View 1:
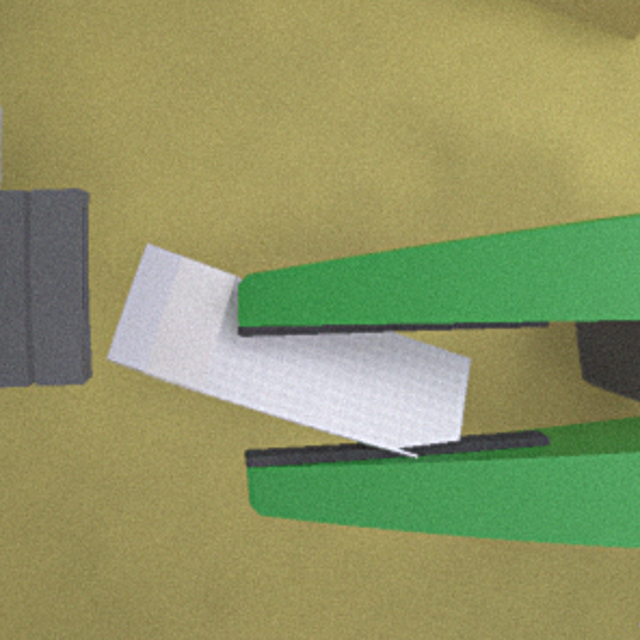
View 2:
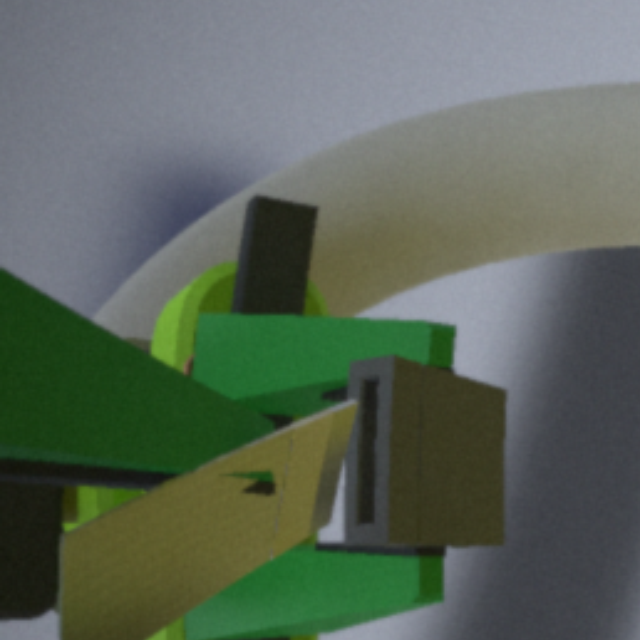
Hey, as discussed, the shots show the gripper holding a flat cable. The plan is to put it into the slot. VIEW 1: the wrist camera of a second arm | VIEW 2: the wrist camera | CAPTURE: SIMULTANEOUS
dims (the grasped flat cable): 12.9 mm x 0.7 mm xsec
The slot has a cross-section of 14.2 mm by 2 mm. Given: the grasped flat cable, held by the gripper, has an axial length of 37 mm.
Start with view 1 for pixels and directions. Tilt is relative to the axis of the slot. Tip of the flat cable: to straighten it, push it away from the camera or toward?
Away

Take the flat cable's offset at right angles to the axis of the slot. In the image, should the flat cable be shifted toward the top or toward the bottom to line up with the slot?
Toward the top

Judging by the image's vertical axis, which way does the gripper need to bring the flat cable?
Up

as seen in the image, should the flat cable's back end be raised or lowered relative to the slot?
it should be raised.

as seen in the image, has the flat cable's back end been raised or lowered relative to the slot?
it's been lowered.
